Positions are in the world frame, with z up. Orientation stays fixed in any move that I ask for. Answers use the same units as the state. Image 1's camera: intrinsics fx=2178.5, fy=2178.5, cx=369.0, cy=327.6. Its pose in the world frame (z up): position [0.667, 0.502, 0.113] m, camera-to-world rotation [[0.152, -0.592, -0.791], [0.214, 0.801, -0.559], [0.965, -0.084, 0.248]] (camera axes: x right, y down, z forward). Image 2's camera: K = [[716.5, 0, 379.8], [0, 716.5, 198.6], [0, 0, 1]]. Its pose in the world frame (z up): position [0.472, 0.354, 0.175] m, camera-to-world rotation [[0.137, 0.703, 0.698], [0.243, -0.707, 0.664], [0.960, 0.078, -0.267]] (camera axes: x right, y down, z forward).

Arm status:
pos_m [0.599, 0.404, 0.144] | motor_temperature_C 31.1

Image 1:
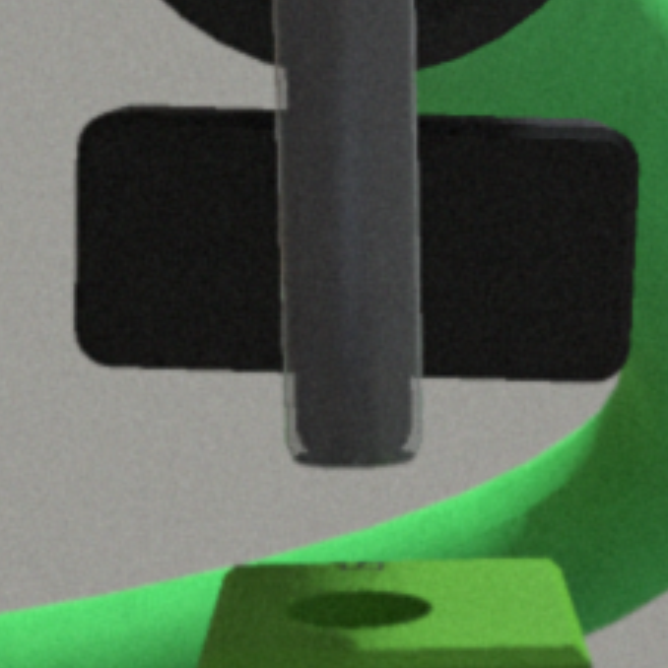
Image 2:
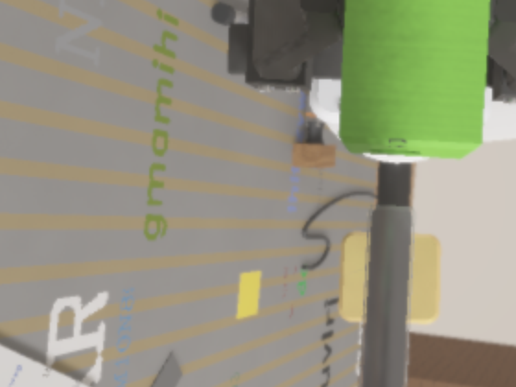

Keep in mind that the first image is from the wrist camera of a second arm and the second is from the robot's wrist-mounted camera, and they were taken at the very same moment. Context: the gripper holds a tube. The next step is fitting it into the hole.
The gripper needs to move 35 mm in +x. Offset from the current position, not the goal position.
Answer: [0.035, 0.000, 0.000]
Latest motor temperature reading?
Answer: 31.1 C
